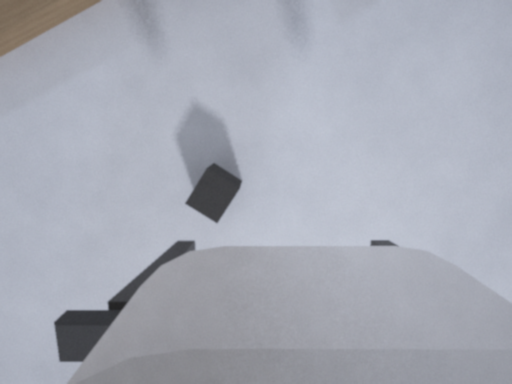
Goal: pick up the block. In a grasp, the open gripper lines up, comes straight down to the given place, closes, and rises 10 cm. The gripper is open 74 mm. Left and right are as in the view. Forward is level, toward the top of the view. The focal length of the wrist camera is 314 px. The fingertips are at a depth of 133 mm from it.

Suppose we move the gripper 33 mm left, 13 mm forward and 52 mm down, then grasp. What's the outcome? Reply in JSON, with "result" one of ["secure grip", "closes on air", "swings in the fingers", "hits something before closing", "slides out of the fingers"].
{"result": "secure grip"}

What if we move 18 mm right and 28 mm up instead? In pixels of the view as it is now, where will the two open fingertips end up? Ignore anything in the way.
(232, 275) and (452, 275)

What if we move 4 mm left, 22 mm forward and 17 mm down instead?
(193, 188) and (352, 187)
